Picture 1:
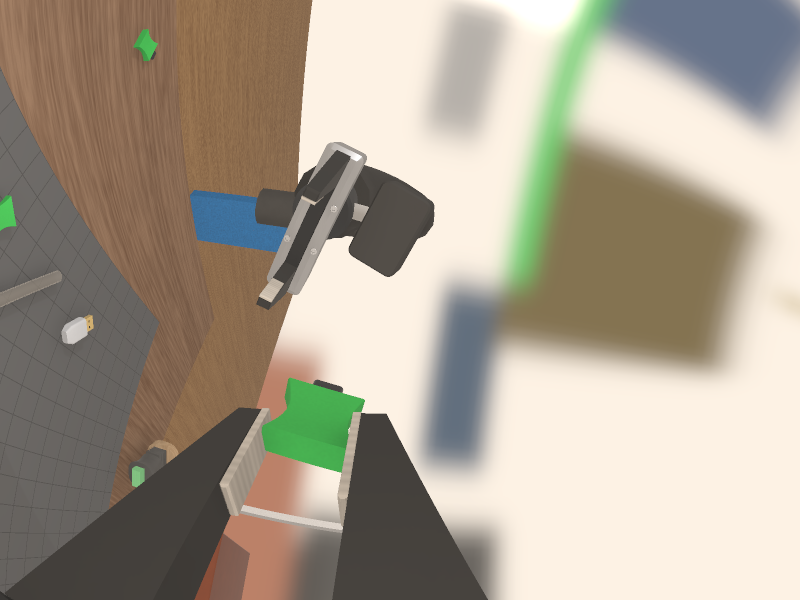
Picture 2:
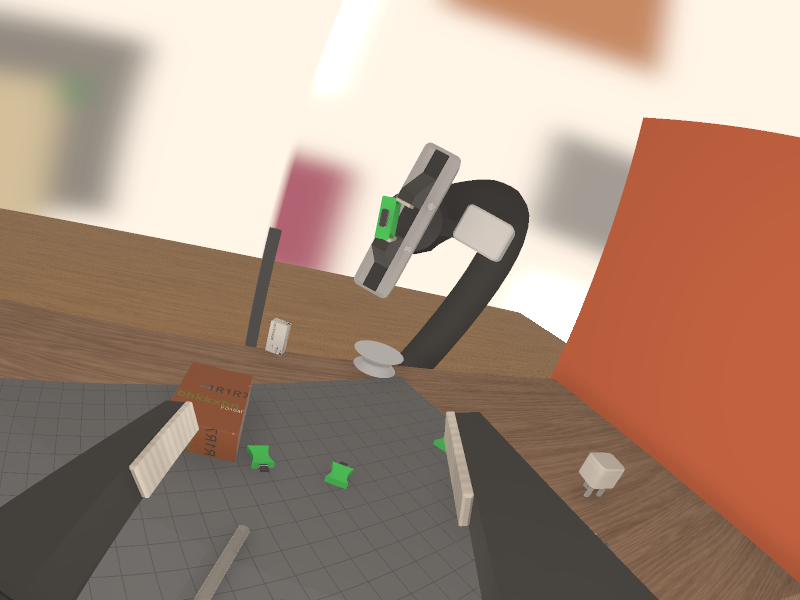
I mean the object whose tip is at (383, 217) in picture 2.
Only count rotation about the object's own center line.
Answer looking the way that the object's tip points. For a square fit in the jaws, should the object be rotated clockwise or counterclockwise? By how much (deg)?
counterclockwise, 17 deg
